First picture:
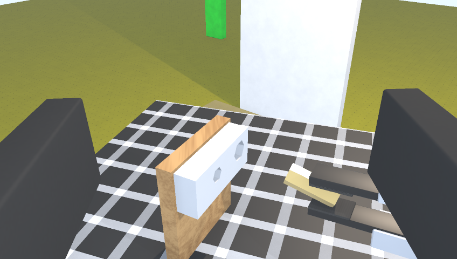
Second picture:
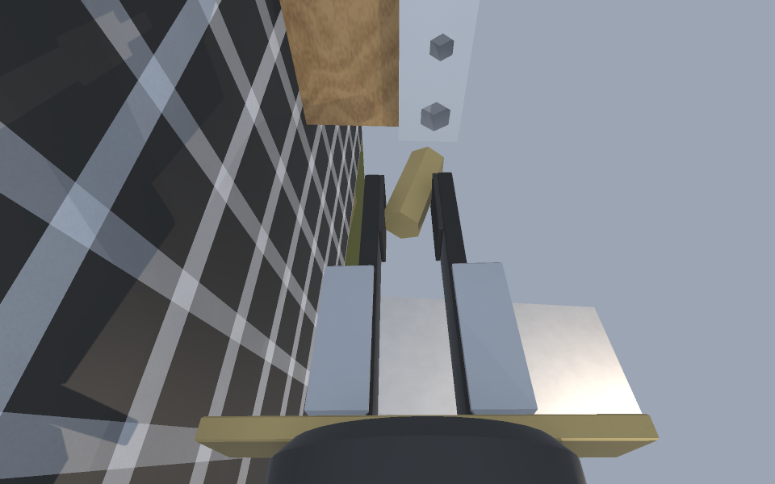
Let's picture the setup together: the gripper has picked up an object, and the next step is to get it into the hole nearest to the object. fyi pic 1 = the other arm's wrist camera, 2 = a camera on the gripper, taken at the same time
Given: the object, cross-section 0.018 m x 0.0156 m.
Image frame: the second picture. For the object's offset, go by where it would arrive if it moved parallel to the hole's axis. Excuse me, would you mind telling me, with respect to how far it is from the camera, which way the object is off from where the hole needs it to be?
Too near the camera
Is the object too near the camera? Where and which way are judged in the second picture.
Yes
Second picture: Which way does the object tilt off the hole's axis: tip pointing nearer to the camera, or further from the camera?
Nearer
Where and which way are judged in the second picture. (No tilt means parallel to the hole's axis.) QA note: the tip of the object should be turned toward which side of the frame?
Left
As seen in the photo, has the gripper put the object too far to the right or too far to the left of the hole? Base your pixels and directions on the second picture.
It has put it too far to the left.
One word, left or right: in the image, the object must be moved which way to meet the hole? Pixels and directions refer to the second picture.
right
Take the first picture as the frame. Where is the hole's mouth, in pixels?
[239, 150]
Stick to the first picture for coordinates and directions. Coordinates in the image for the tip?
[288, 173]
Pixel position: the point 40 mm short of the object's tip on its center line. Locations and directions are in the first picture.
[335, 196]
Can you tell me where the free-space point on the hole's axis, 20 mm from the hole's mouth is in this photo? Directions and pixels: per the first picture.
[260, 157]
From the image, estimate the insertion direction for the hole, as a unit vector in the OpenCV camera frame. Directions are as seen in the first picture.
[-0.88, -0.23, 0.41]
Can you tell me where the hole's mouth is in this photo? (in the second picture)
[435, 117]
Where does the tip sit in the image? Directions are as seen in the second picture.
[427, 161]
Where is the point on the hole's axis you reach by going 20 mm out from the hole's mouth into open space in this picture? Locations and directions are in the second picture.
[435, 137]
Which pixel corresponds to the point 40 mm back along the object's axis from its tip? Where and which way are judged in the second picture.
[401, 222]
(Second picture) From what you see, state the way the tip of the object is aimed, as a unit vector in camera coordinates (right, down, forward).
[0.33, -0.77, 0.54]
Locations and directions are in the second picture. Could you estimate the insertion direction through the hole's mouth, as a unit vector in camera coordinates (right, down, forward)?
[0.07, -0.78, 0.63]
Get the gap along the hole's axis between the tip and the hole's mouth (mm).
46 mm
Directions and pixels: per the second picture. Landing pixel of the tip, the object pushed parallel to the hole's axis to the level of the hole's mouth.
[427, 109]
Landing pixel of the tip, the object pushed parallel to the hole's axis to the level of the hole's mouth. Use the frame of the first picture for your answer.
[236, 157]
